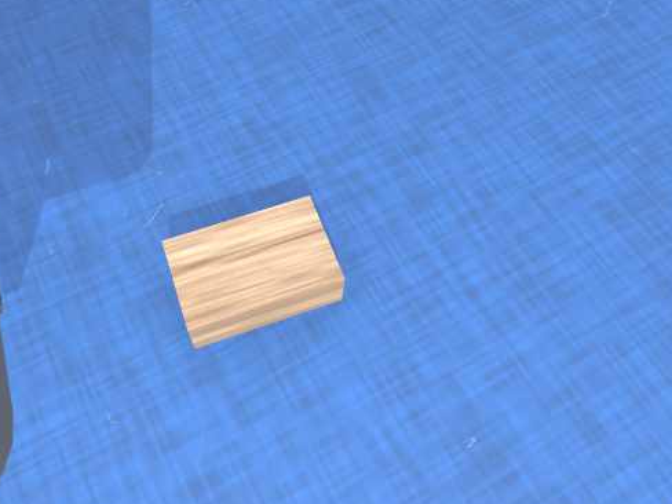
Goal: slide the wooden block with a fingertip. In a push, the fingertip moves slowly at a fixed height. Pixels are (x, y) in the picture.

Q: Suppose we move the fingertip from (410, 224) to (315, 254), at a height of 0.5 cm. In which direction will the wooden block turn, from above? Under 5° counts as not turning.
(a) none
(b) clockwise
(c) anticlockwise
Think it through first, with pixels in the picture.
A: In the picture, it goes mostly left.
The center of mass is at (253, 270).
The push's line passes through the center of mass.
Pushing left, through the center of mass, slides it with almost no turn.
Answer: a
